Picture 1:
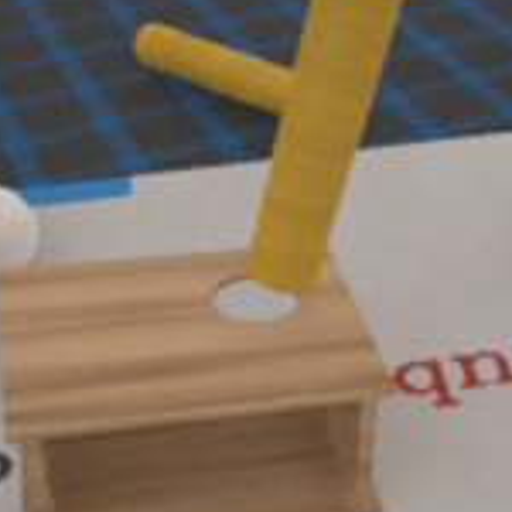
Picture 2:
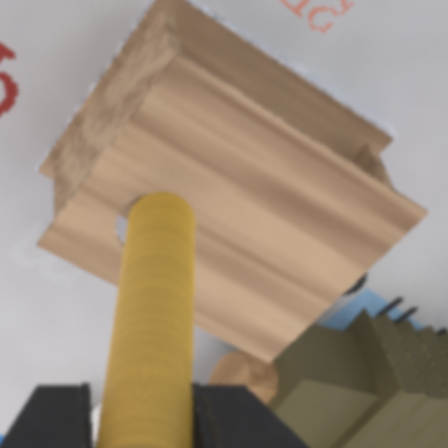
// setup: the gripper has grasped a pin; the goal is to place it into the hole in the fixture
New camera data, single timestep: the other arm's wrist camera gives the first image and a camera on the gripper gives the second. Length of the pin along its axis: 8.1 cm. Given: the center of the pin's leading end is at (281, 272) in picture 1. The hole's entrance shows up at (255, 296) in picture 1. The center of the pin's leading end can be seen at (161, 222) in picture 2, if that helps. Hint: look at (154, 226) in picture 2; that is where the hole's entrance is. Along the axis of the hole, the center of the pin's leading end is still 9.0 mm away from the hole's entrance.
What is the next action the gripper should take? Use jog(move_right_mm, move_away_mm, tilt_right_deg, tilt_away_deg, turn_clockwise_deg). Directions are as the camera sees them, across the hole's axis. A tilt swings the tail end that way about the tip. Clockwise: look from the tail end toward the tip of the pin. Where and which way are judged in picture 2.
jog(-1.5, 7.0, 5, 11, 0)
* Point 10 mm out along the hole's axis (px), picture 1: (255, 251)
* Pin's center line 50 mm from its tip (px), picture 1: (353, 9)
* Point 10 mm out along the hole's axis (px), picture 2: (158, 255)
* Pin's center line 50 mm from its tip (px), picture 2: (150, 357)
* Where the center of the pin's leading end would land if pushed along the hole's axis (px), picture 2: (158, 197)
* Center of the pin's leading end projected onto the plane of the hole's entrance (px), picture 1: (280, 313)
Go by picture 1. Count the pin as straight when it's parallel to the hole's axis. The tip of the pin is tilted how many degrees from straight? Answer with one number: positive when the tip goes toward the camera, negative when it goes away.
-2°
